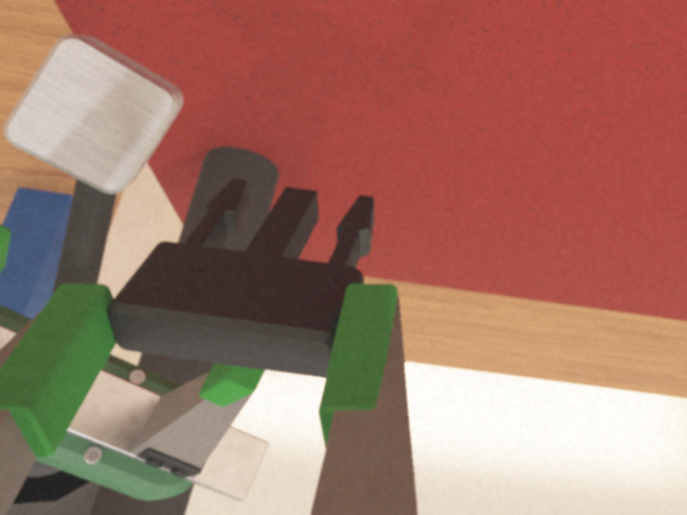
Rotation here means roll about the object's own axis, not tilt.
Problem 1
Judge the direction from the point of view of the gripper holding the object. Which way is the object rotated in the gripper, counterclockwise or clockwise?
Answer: clockwise
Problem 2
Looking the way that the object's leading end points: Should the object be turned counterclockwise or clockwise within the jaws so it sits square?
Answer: counterclockwise
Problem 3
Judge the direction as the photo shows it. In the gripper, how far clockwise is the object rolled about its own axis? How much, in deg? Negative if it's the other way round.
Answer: 5
